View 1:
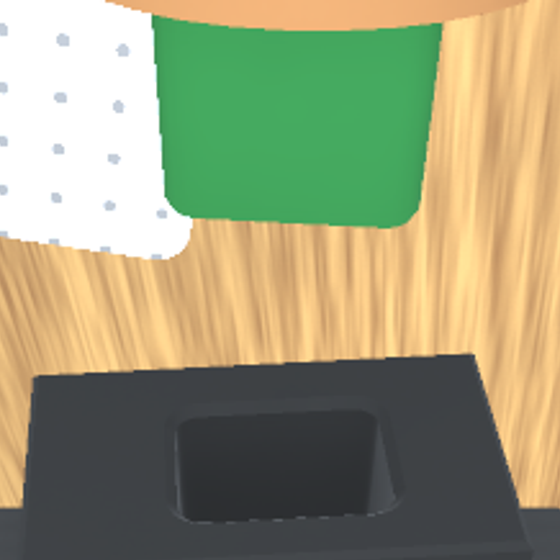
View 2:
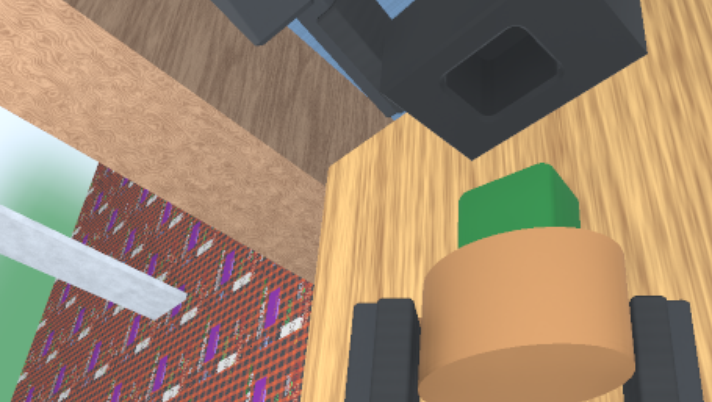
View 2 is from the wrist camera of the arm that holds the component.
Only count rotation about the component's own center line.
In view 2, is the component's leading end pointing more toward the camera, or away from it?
away
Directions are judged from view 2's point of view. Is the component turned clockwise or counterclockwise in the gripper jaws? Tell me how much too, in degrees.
30 deg counterclockwise
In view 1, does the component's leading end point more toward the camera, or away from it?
away
